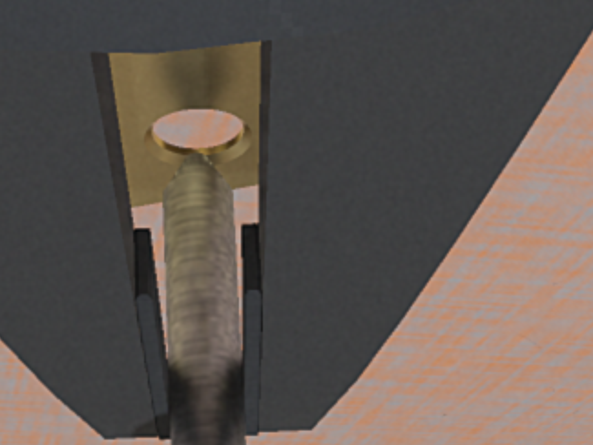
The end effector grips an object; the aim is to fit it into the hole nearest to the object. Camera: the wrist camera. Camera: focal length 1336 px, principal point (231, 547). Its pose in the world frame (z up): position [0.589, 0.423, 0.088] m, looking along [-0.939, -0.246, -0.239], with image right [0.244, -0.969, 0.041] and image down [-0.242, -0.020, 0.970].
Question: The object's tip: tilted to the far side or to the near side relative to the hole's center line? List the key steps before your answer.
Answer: If it were straight, the object would be seen about 60° from end-on
It's seen about 57° from end-on
Its back end leans 60 - 57 = 3° to the near side, so its tip points to the far side
=> far side
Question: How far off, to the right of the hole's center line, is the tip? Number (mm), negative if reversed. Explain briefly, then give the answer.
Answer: Tip at (196, 158), hole at (198, 139)
Gap along the axis ≈ 3.3 mm
Pushed straight in, it lands at (195, 137)
Its miss has a component of 2.7 px left
Scale that way ≈ 7.15 px/mm
Offset = 2.7 / 7.15 = 0.4 mm
=> -0.4
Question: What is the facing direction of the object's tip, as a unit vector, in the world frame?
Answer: [-0.05, -0.01, -1.00]
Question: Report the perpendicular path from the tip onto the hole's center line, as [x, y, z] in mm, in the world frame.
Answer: [-0.4, -0.5, 0.0]
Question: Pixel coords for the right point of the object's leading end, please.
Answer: (206, 158)
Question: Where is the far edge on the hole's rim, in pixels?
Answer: (199, 163)
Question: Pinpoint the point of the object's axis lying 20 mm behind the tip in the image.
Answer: (201, 287)
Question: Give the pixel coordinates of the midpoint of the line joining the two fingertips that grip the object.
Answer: (207, 409)
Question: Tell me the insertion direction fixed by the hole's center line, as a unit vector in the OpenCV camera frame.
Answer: [-0.04, -0.97, 0.24]
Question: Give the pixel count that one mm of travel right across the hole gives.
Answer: 7.1
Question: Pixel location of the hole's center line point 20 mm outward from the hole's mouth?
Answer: (203, 270)
